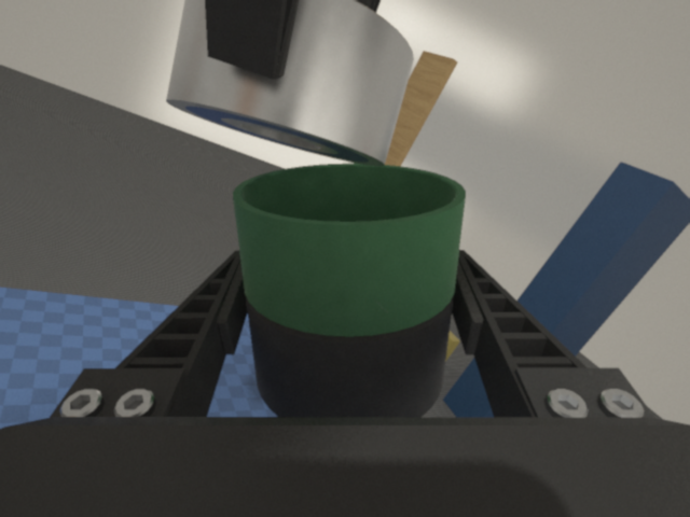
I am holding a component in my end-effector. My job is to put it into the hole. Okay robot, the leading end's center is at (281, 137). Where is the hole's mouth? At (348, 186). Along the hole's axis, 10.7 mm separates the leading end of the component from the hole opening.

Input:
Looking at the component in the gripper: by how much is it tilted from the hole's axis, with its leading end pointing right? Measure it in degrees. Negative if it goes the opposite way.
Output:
-17
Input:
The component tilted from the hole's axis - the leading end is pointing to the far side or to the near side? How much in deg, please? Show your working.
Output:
If it were straight, the component would be seen about 82° from end-on
It's seen about 95° from end-on
Its rear end leans 95 - 82 = 13° to the far side, so its leading end points to the near side
=> near side, 13 degrees
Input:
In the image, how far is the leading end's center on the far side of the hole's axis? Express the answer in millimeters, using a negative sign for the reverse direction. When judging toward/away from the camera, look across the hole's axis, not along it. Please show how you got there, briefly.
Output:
Leading end at (281, 137), hole at (348, 186)
Gap along the axis ≈ 10.7 mm
Pushed straight in, it lands at (284, 186)
Its miss has a component of 1.3 px to the far side
Scale that way ≈ 1.15 px/mm
Offset = 1.3 / 1.15 = 1.1 mm
=> 1.1
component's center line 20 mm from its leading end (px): (304, 39)
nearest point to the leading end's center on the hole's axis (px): (348, 136)
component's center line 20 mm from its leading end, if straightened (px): (273, 29)
